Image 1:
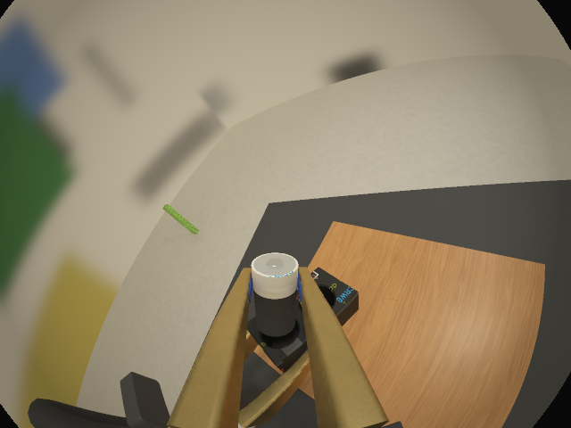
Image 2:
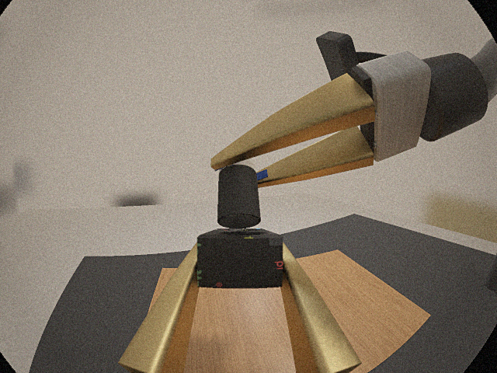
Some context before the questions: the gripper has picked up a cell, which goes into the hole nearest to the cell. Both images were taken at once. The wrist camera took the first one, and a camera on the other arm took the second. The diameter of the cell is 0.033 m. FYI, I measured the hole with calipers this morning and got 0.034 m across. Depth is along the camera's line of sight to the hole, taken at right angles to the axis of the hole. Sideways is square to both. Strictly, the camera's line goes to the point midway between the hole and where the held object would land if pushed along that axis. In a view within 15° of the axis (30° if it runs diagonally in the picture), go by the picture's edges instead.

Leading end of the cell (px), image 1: (275, 322)
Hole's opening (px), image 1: (279, 330)
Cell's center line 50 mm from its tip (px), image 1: (274, 276)
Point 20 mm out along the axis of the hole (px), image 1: (272, 319)
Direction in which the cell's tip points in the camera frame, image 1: [0.01, 0.96, 0.29]
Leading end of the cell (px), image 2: (239, 222)
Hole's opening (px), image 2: (244, 233)
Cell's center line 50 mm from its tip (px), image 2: (237, 168)
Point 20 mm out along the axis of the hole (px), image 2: (244, 206)
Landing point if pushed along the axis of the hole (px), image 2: (239, 232)
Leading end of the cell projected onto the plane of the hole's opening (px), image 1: (278, 326)
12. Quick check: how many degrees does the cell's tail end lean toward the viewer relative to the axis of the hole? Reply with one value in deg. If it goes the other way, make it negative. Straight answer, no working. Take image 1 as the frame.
-5
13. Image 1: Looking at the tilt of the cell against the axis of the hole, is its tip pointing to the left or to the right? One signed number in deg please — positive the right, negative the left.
-20
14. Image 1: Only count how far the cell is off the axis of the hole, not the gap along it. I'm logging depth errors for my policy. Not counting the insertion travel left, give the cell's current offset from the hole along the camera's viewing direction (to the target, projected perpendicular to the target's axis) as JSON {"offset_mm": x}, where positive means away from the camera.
{"offset_mm": 3.9}
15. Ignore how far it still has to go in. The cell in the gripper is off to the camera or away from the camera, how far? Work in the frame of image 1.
Away from the camera, 3.9 mm.
